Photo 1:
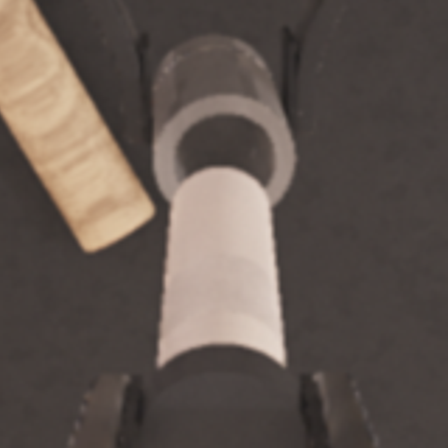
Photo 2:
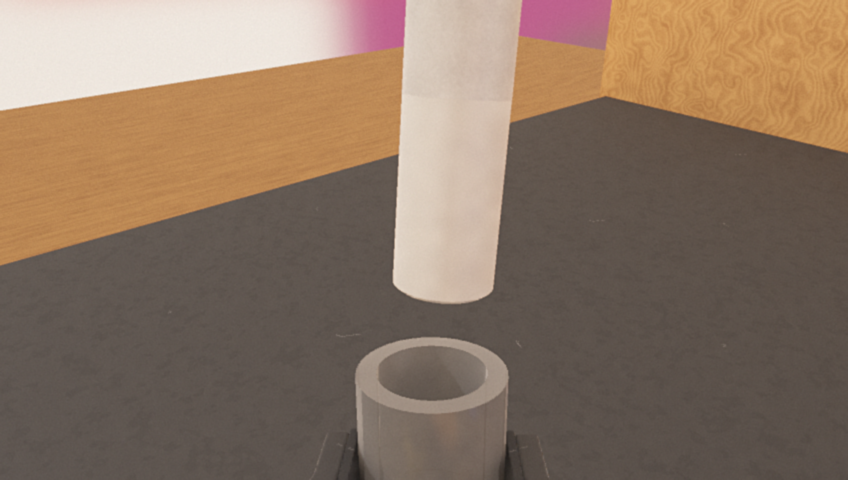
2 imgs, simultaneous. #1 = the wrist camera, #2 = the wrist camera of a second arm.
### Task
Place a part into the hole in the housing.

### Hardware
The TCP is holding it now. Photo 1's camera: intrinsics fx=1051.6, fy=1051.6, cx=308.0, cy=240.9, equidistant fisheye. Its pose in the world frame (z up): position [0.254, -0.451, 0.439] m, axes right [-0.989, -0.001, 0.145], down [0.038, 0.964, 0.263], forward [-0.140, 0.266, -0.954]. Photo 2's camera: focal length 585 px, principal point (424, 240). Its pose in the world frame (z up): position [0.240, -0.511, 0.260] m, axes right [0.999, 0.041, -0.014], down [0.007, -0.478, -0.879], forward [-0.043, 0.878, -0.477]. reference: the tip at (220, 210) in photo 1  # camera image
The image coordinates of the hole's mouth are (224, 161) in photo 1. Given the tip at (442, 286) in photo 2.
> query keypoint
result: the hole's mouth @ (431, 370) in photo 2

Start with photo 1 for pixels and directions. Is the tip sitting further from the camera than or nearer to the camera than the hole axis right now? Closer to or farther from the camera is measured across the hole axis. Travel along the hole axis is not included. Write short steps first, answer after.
Photo 1: tip at (220, 210), hole at (224, 161)
Photo 2: tip at (442, 286), hole at (431, 370)
Let g be the gap along the axis, d the offset away from photo 1's camera, and s the offset to the right in photo 1
s ≈ -3.2 mm
In photo 1 it looks 12.1 mm out along the axis: 0.4 g + 0.92 d + 0.01 s = 12.1
In photo 2 it looks 20.5 mm out along the axis: 0.88 g + 0.48 d - 0.05 s = 20.5
Solving: g = 20.9 mm, d = 4.1 mm
Final answer: Further
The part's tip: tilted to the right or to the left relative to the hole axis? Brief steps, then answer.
Tip at (220, 210)
50 mm back along its center line: (221, 314)
If it were straight, that would be at (236, 314)
The difference has a component of 15.2 px to the left
At about 4.72 px/mm, that's 15.2 / 4.72 = 3.2 mm
Its rear end leans asin(3.2 / 50) = 4° that way, so its tip points to the right
Final answer: Right
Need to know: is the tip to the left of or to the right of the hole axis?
Left
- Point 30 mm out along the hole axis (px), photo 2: (431, 257)
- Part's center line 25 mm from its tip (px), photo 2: (450, 187)
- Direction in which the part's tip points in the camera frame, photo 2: [-0.06, 0.96, 0.28]
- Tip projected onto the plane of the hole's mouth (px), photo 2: (442, 362)
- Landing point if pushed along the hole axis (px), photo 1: (215, 177)
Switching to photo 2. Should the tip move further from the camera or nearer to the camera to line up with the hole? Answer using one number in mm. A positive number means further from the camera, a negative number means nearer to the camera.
-4.4
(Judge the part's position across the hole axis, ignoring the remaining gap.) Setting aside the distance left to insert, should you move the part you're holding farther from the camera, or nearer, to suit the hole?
Nearer
